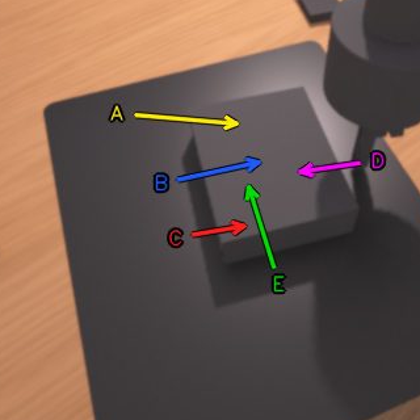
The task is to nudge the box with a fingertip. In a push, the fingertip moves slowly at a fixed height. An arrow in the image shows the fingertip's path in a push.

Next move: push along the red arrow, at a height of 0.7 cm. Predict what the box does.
It slides, and turns counterclockwise by about 15° (seen from above).
